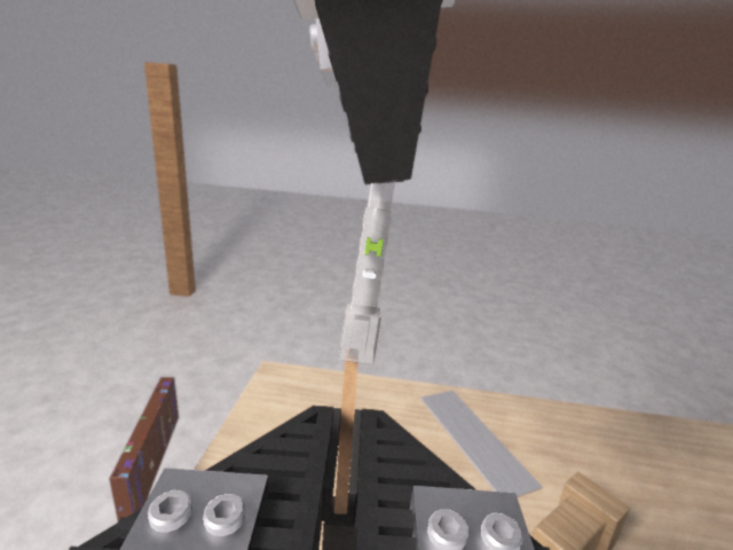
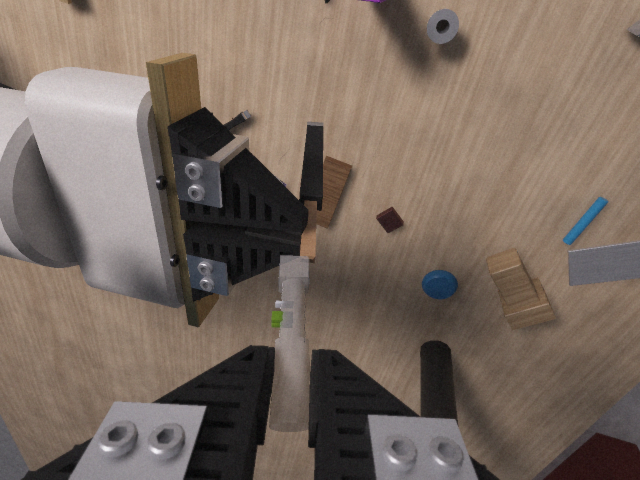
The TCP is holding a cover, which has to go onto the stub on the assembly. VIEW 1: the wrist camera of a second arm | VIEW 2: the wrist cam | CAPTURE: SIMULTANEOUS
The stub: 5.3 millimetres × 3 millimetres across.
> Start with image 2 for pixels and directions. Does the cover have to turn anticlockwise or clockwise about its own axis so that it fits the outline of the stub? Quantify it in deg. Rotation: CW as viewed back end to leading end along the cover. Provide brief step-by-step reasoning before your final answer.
Across its leading end, its midline runs from x=280, y=262 to x=308, y=263
Matched to the stub, that would run from x=280, y=262 to x=308, y=263
So it's rolled about 0°
Answer: 0°
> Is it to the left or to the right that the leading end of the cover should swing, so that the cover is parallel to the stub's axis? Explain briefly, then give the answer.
Leading end at x=294, y=263
50 mm back along its center line: x=290, y=402
If it were straight, that would be at x=281, y=393
The difference has a component of 9.9 px to the right
At about 4.2 px/mm, that's 9.9 / 4.2 = 2.4 mm
Its back end leans asin(2.4 / 50) = 3° that way, so its leading end points to the left
Answer: Right
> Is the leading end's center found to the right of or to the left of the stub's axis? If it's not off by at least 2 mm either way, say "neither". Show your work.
Leading end at x=294, y=263, stub at x=307, y=260
Gap along the axis ≈ 0.6 mm
Pushed straight on, it lands at x=294, y=262
Its miss has a component of 12.5 px to the left
Scale that way ≈ 2.92 px/mm
Offset = 12.5 / 2.92 = 4.3 mm
Answer: Left
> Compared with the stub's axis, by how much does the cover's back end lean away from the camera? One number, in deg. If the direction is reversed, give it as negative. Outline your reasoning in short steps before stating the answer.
If it were straight, the cover would be seen about 38° from end-on
It's seen about 42° from end-on
Its back end leans 42 - 38 = 4° further from the camera, so its leading end points nearer to the camera
Answer: 4
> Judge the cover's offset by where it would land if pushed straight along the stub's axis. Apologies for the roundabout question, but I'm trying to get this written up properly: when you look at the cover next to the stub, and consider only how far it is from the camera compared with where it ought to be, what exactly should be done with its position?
Move it closer to the camera
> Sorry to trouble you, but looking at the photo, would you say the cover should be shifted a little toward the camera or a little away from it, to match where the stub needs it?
toward
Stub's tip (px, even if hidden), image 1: x=352, y=351
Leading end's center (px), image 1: x=356, y=355
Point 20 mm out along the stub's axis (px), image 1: x=358, y=265
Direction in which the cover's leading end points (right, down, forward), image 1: [-0.15, 0.98, 0.14]
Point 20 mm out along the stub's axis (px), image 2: x=304, y=301
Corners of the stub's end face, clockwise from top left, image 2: x=301, y=258, x=313, y=259, x=312, y=262, x=301, y=262
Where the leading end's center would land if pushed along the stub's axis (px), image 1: x=356, y=358
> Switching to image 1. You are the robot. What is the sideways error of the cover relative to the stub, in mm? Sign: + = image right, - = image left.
+1.0 mm
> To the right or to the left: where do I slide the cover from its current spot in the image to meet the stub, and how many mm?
To the left, 1.0 mm
